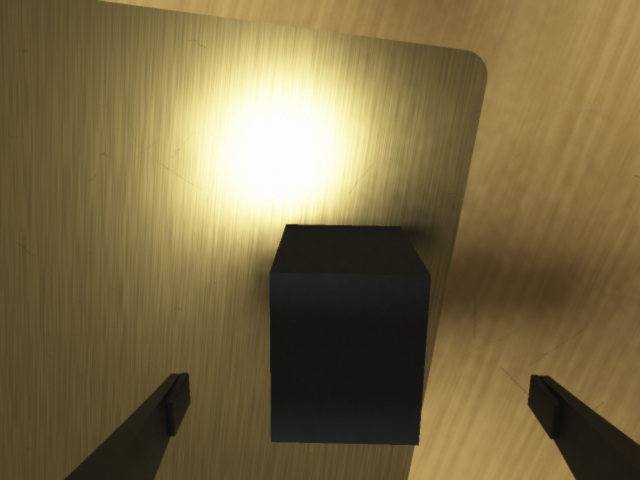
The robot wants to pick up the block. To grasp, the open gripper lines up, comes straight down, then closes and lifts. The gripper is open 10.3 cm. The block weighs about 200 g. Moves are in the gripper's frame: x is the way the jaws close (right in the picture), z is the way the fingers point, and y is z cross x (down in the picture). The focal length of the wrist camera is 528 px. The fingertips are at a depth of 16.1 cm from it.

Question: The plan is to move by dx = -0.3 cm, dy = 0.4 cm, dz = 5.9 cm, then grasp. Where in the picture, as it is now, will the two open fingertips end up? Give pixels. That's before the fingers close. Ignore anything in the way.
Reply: (218, 322) and (466, 324)

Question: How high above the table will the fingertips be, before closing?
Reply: 2.5 cm

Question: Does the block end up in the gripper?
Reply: Yes

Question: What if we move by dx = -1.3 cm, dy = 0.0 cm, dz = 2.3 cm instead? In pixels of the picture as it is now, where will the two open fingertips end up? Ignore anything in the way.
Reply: (169, 353) and (466, 354)

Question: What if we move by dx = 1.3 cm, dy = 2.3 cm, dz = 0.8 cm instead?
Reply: (240, 436) and (553, 438)
